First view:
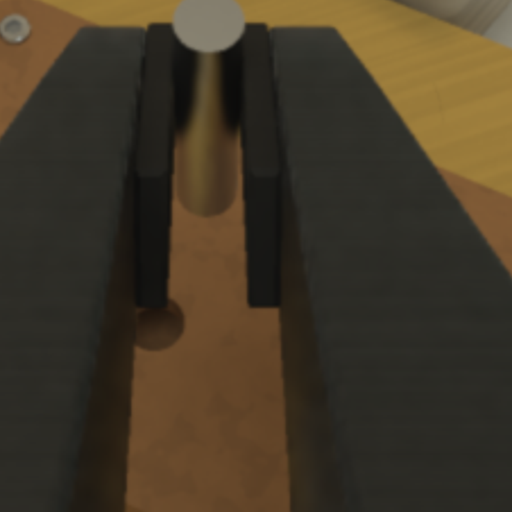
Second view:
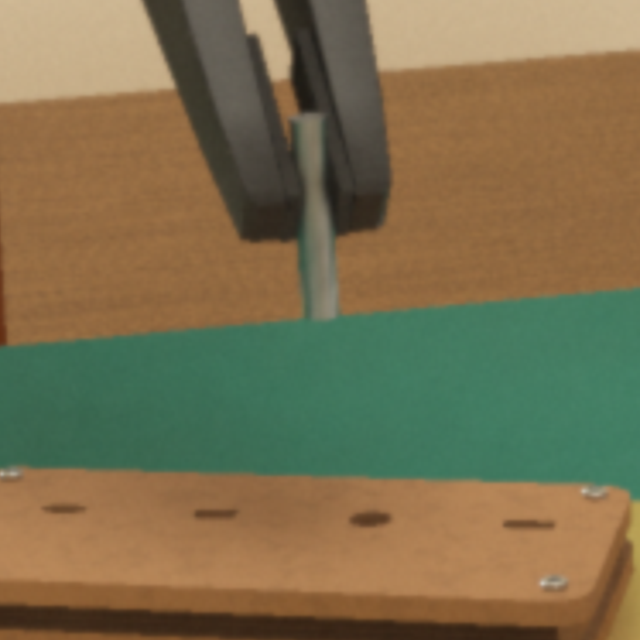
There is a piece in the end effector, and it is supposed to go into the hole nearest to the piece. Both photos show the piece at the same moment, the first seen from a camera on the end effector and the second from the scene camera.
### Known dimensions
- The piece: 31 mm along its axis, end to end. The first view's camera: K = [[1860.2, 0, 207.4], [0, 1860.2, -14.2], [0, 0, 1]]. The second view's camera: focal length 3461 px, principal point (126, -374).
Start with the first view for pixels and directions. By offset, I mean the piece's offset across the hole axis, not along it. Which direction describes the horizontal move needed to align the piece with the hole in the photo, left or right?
Left

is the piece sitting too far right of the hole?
yes

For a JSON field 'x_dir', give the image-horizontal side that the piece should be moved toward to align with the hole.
left

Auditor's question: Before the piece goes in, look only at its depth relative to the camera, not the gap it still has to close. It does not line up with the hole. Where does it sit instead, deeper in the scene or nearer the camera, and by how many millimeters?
Nearer the camera, 1 mm

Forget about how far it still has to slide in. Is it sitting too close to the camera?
Yes
